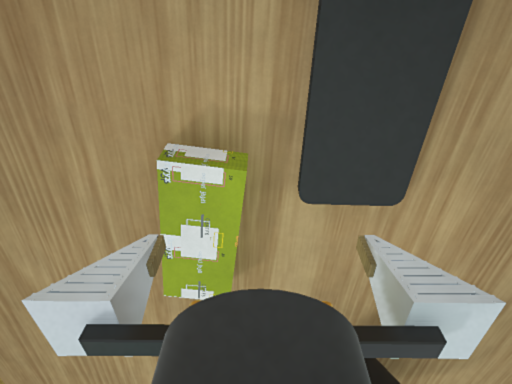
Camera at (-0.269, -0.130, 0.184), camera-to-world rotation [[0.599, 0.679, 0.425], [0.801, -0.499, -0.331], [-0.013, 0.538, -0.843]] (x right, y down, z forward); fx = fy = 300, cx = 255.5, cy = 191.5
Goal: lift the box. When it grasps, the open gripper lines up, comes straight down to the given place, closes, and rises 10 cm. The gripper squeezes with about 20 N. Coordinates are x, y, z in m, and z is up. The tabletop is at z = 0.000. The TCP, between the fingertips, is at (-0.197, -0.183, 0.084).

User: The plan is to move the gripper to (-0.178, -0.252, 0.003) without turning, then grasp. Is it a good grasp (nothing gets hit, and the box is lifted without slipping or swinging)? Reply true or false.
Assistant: true

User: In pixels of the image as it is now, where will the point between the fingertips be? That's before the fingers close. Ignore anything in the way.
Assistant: (202, 224)

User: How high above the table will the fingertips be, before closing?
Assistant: 0.003 m

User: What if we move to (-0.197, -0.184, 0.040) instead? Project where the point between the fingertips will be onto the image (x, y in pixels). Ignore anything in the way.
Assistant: (258, 189)

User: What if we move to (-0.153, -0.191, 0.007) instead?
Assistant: (287, 211)

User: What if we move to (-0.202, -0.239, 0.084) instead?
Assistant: (162, 284)

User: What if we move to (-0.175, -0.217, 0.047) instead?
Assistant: (236, 246)

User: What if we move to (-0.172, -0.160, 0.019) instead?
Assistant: (312, 178)

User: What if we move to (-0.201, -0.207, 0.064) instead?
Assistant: (217, 230)

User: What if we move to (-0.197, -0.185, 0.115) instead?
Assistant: (255, 302)

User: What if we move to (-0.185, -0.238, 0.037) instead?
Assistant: (202, 240)
